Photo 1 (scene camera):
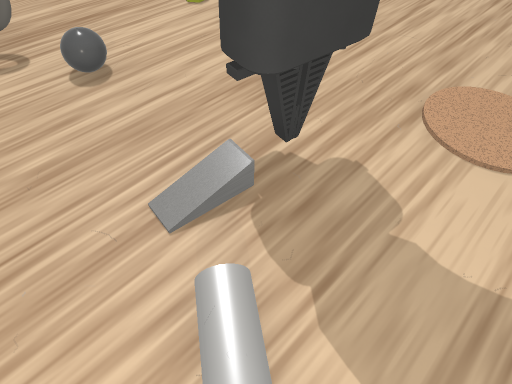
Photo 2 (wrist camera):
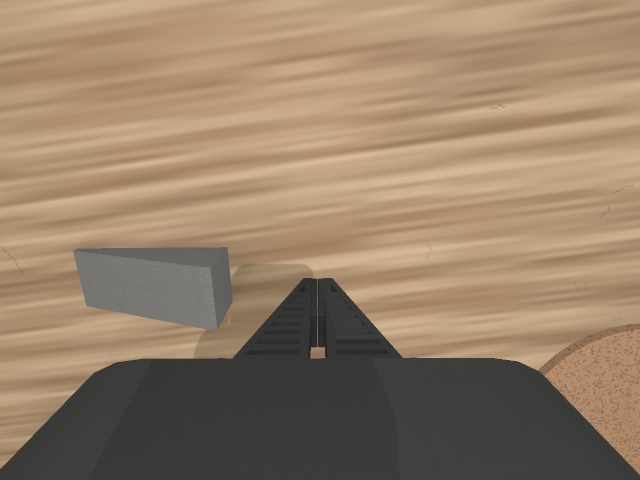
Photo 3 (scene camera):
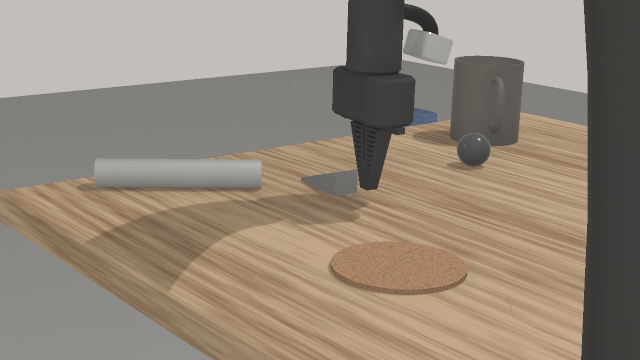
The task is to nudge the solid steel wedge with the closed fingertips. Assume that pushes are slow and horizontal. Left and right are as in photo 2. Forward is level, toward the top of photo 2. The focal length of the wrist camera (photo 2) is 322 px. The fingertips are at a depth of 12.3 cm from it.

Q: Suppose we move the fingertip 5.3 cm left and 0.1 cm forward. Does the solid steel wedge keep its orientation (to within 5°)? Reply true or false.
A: true

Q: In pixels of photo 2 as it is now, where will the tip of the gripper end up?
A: [179, 290]

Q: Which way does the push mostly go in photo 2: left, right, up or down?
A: left

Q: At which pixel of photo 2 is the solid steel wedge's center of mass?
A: [168, 283]
